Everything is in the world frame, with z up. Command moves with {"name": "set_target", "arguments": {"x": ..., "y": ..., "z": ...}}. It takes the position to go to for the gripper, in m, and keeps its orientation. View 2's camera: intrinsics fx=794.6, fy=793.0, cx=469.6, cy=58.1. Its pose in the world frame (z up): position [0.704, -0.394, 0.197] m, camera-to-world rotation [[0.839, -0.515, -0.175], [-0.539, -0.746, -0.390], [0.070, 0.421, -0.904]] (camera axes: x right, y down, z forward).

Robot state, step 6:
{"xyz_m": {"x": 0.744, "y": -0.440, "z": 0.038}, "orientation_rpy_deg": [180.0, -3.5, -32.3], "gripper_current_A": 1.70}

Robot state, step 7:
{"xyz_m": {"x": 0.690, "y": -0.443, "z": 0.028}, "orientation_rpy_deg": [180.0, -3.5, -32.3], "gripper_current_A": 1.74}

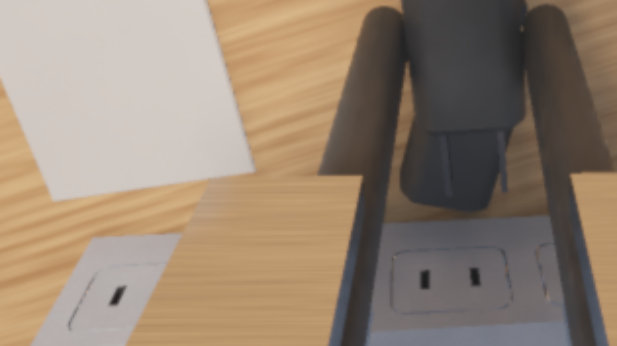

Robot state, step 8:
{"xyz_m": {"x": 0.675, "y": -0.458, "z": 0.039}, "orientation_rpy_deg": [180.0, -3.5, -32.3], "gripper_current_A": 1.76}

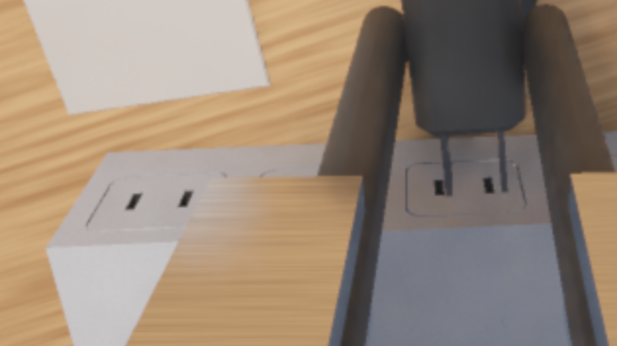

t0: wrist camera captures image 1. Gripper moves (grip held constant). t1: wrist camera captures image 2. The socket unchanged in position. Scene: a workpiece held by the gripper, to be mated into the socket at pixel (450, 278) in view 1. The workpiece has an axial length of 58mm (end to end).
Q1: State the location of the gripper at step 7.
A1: {"x": 0.690, "y": -0.443, "z": 0.028}
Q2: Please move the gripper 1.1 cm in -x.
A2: {"name": "set_target", "arguments": {"x": 0.664, "y": -0.458, "z": 0.039}}
